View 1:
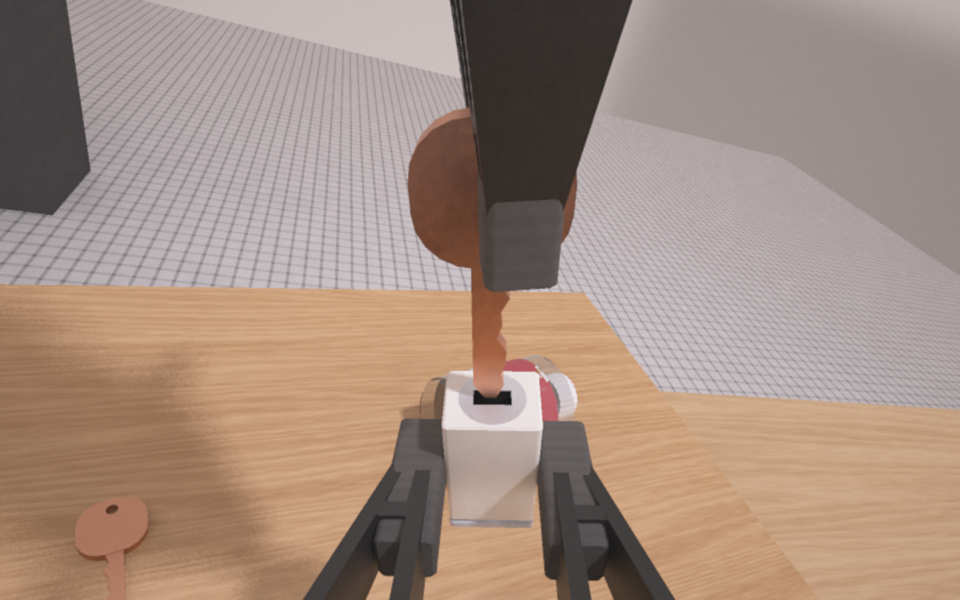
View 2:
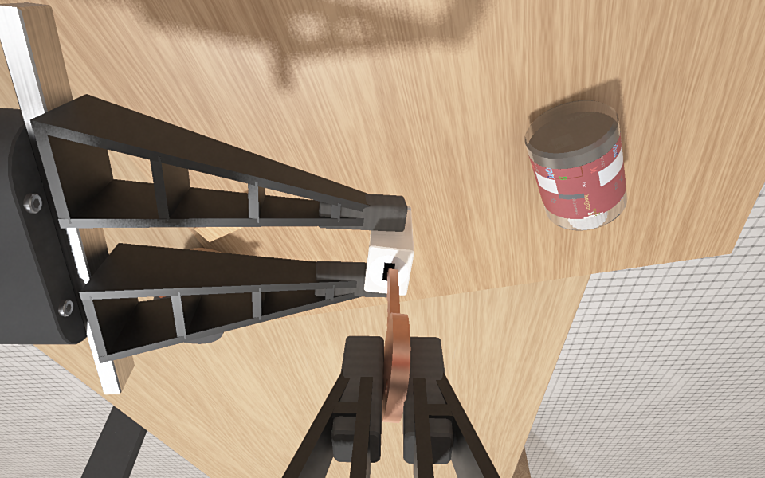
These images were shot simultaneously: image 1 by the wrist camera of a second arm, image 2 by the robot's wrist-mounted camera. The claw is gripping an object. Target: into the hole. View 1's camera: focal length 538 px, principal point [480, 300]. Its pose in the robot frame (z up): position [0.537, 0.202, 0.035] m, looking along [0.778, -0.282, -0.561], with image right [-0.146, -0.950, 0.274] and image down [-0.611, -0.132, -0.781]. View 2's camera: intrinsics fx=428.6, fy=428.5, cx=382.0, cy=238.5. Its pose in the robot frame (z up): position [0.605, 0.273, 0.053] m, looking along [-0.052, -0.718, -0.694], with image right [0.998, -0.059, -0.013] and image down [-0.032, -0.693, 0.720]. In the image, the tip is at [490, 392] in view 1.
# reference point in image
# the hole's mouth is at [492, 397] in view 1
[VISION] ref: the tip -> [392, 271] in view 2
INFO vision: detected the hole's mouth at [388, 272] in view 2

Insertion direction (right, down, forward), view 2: [0.03, -0.49, 0.87]
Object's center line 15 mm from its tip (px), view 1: [491, 327]
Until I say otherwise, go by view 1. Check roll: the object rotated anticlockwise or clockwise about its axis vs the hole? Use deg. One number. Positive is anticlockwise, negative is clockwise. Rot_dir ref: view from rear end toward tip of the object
0
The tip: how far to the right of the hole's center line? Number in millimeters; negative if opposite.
-0.3
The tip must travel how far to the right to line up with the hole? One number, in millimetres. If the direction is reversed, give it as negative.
+0.3
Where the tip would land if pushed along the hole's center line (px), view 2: [392, 271]
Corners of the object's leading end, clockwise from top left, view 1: [485, 386], [495, 386], [495, 397], [485, 397]
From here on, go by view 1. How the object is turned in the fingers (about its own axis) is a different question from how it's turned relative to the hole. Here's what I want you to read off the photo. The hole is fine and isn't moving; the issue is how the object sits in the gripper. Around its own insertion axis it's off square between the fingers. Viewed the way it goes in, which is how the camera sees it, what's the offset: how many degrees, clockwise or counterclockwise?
7 degrees clockwise
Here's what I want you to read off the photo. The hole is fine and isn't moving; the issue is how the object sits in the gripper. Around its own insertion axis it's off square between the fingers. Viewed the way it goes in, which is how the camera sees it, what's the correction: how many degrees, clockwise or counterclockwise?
7 degrees counterclockwise
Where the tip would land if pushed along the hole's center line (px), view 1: [490, 392]
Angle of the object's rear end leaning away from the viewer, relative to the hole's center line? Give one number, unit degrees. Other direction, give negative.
+1
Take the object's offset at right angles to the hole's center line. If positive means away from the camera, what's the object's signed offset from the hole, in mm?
+1.2 mm
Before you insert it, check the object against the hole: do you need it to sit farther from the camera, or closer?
Closer
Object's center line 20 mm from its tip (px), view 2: [393, 314]
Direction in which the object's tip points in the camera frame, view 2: [0.01, -0.50, 0.87]
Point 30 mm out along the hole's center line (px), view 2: [386, 340]
